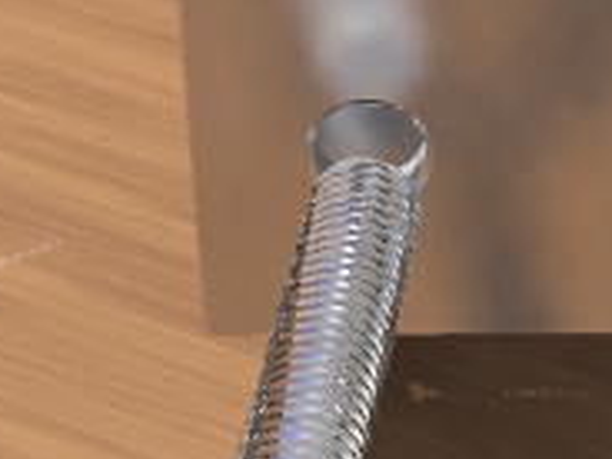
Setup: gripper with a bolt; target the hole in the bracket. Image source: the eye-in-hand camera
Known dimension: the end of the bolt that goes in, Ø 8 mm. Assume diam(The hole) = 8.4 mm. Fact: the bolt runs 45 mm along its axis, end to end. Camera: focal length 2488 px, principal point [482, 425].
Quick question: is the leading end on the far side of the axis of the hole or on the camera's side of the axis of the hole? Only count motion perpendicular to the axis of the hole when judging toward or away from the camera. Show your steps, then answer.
Leading end at [367, 201], hole at [368, 155]
Gap along the axis ≈ 9.4 mm
Pushed straight in, it lands at [370, 130]
Its miss has a component of 25.7 px towards the camera
Scale that way ≈ 11.55 px/mm
Offset = 25.7 / 11.55 = 2.2 mm
=> camera's side
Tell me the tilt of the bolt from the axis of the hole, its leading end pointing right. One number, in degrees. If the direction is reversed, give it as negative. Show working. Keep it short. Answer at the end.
Leading end at [367, 201]
20 mm back along its center line: [323, 376]
If it were straight, that would be at [359, 375]
The difference has a component of 36.2 px left
At about 15.61 px/mm, that's 36.2 / 15.61 = 2.3 mm
Its back end leans asin(2.3 / 20) = 7° that way, so its leading end points right
=> +7
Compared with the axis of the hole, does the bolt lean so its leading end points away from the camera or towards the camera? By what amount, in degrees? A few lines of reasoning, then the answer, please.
Leading end at [367, 201]
20 mm back along its center line: [323, 376]
If it were straight, that would be at [359, 375]
The difference has a component of 4.0 px away from the camera
At about 12.33 px/mm, that's 4.0 / 12.33 = 0.3 mm
Its back end leans asin(0.3 / 20) = 1° that way, so its leading end points towards the camera
=> 1° towards
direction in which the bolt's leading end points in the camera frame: [0.11, -0.63, 0.77]
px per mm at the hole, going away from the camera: 11.5
